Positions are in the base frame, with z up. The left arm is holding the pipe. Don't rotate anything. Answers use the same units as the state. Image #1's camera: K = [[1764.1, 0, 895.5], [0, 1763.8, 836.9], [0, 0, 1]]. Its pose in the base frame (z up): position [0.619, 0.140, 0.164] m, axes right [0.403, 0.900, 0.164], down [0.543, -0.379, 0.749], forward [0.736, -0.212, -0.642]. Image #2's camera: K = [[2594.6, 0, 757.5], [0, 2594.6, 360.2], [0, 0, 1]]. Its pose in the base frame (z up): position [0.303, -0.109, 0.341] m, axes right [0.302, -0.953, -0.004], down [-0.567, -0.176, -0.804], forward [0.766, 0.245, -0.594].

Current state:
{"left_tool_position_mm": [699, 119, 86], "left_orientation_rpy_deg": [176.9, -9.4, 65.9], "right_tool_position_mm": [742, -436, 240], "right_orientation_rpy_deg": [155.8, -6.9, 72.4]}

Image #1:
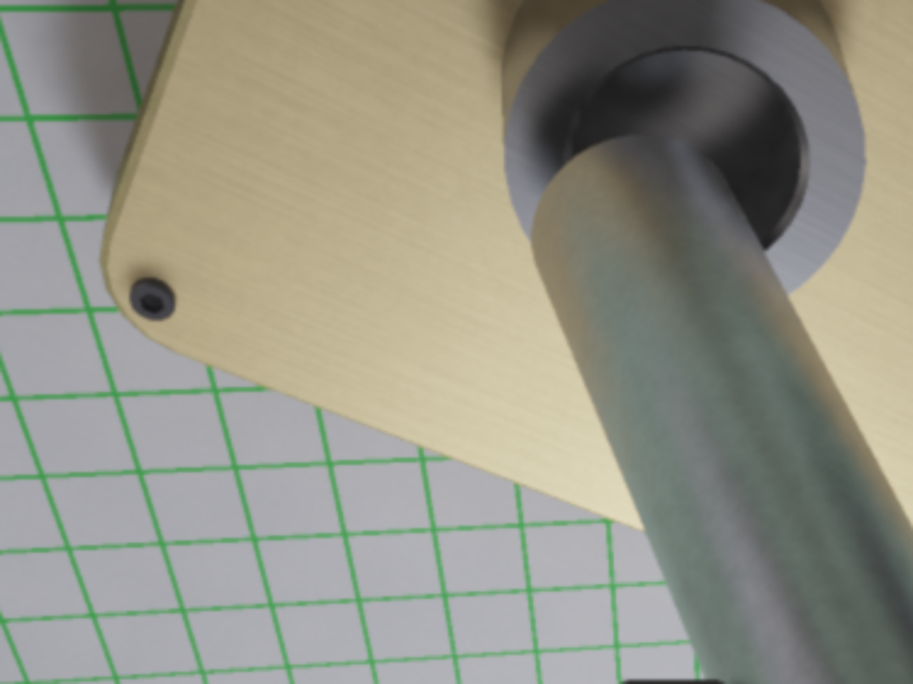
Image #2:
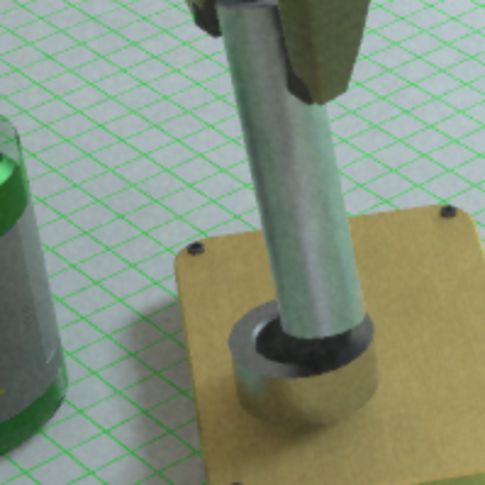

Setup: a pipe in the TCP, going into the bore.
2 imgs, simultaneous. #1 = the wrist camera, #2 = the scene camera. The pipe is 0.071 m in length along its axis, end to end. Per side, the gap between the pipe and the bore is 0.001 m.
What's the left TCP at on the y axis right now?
119 mm
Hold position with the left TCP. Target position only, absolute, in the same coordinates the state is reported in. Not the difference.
[699, 119, 86]
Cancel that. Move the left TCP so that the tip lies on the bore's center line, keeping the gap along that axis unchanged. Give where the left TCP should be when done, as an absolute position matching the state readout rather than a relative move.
[699, 125, 86]
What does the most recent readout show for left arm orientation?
[176.9, -9.4, 65.9]
